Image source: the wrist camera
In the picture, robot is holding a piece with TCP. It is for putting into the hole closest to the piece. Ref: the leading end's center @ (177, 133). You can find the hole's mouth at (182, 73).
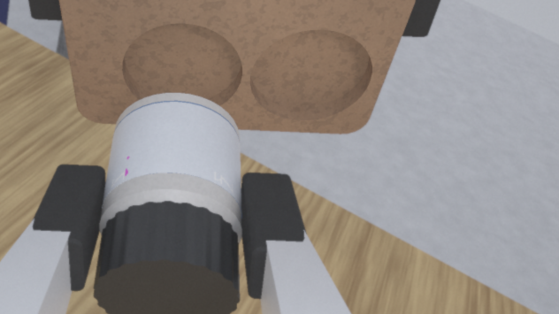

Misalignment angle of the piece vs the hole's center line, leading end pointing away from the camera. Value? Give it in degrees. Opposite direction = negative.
1
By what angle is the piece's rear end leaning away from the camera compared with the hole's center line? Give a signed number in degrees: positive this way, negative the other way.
-1
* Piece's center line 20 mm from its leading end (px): (172, 204)
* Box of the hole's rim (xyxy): [122, 23, 242, 115]
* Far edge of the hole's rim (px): (179, 115)
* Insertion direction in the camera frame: [0.03, -0.79, 0.62]
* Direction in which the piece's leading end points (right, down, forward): [0.03, -0.77, 0.63]
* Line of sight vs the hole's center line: 42 degrees
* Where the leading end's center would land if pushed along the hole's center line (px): (180, 72)
